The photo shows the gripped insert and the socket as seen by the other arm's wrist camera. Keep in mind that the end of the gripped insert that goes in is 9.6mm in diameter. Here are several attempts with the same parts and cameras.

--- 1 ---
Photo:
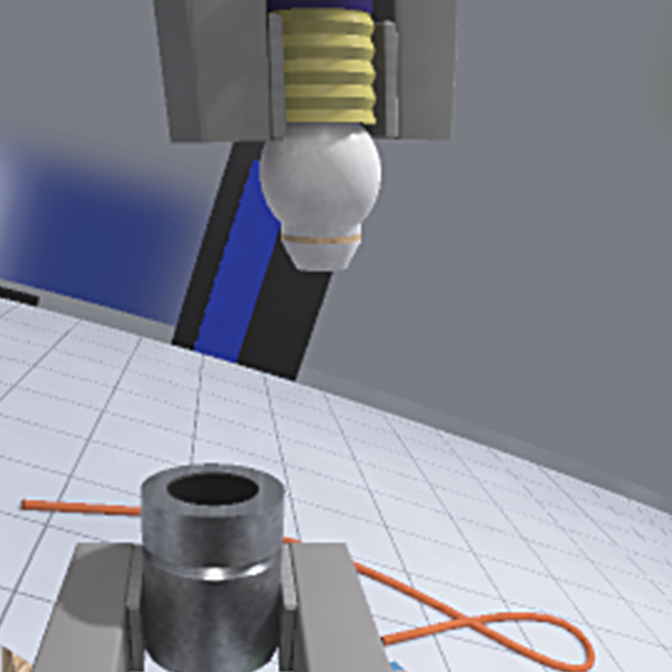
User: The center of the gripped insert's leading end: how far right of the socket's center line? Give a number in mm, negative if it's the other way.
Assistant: 13
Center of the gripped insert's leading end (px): [321, 266]
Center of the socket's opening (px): [212, 488]

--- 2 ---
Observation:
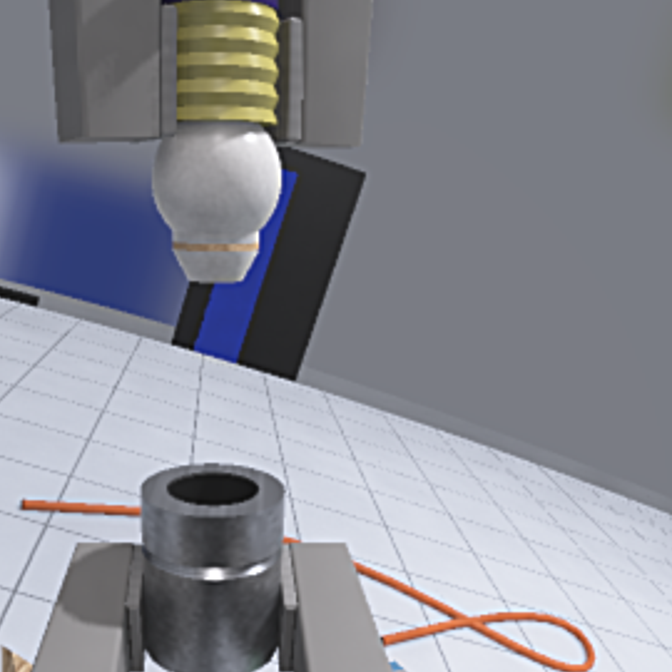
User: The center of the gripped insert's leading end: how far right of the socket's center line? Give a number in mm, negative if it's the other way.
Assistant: 0
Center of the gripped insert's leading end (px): [215, 279]
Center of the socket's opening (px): [212, 488]

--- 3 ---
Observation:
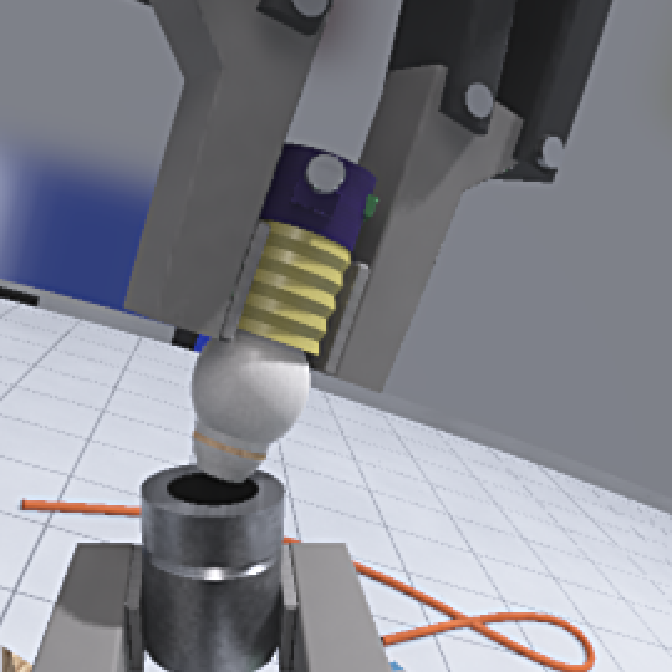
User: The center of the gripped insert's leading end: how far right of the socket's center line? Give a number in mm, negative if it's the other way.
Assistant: 1
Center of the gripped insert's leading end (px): [219, 473]
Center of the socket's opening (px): [212, 488]

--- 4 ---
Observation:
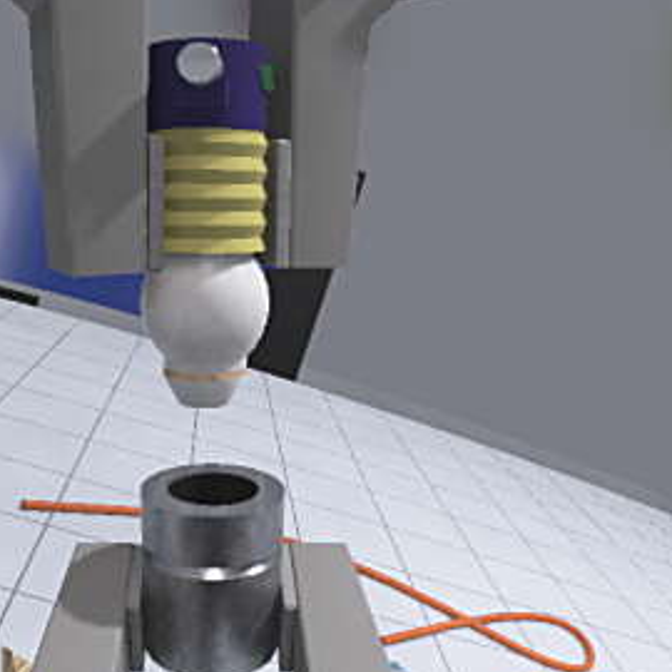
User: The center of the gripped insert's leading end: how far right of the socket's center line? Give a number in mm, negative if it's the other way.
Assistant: -1
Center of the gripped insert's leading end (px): [203, 401]
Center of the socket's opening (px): [212, 488]

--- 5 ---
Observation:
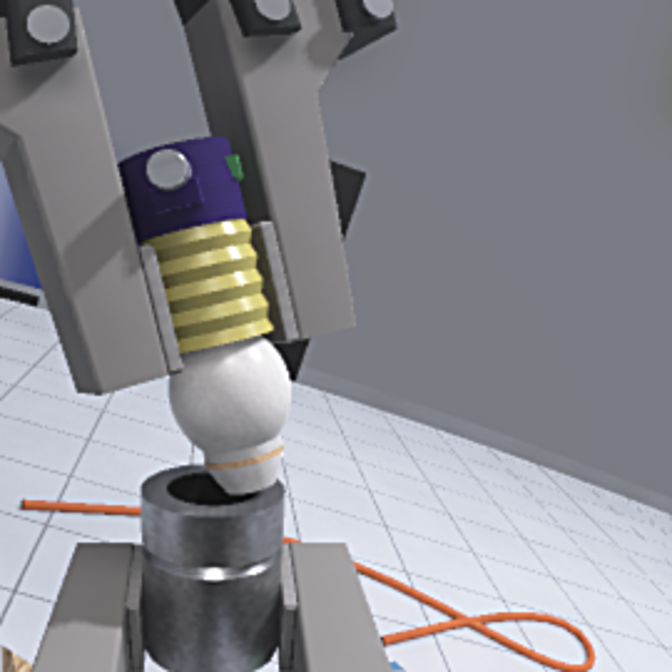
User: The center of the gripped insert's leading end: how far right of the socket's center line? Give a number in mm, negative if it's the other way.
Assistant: 5
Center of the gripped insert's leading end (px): [251, 485]
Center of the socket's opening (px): [212, 488]

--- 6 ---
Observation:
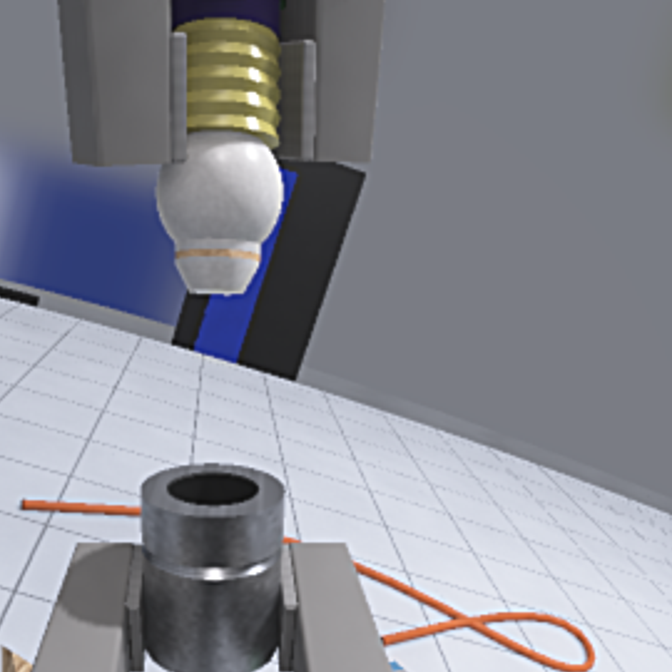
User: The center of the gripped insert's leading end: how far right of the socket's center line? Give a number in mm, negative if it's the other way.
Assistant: 0
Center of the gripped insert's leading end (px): [216, 292]
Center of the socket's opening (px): [212, 488]

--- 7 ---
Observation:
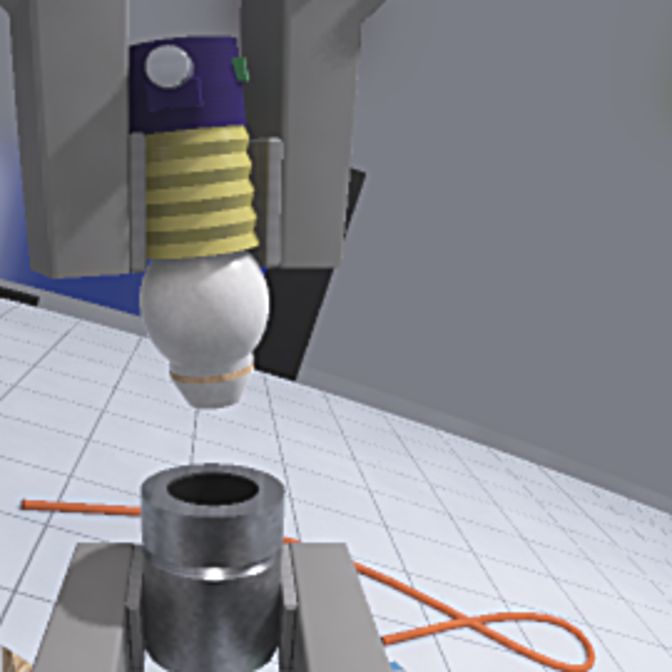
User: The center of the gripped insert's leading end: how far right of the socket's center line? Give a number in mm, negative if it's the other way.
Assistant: 0
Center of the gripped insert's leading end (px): [214, 400]
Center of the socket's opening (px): [212, 488]

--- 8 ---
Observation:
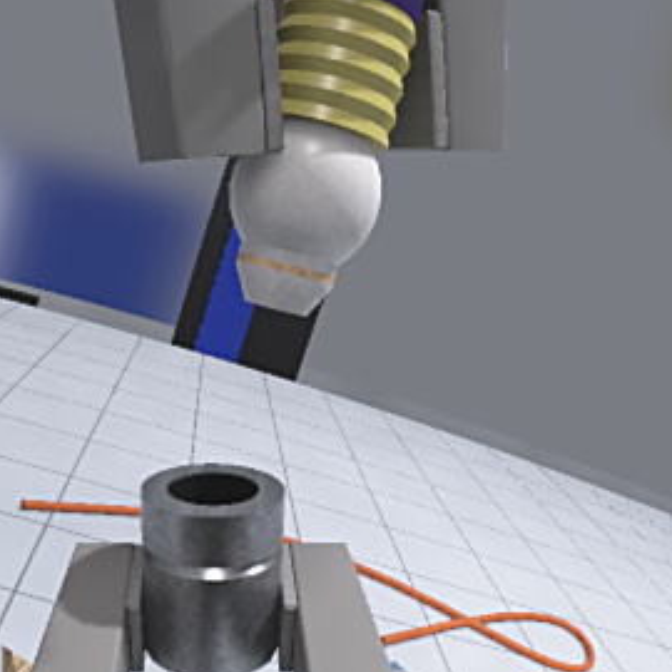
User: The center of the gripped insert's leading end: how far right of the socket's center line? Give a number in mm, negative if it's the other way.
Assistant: 6
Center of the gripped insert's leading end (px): [275, 307]
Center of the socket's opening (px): [212, 488]
